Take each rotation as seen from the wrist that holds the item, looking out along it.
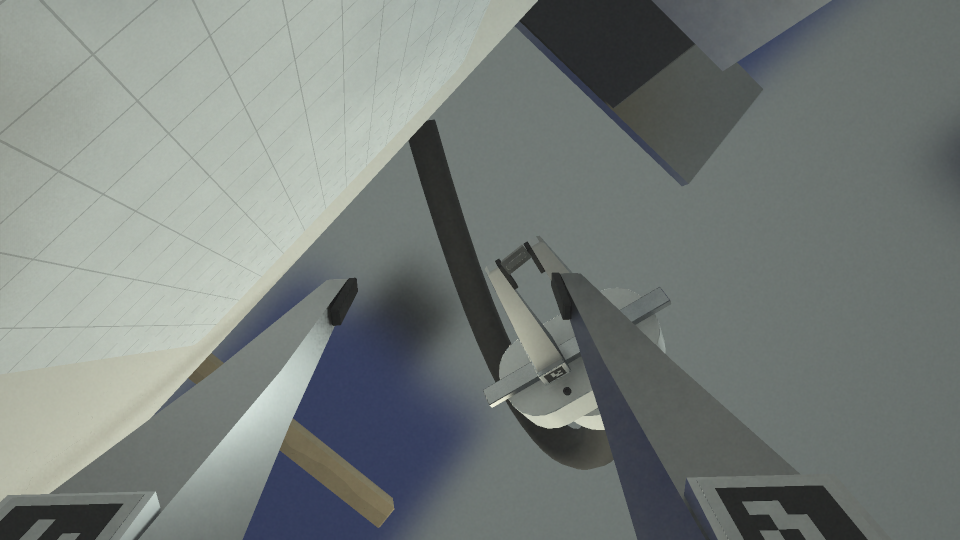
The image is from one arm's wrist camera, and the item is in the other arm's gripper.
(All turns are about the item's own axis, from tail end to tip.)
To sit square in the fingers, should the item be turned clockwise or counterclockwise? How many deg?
7° counterclockwise

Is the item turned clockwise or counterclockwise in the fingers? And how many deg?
7° clockwise
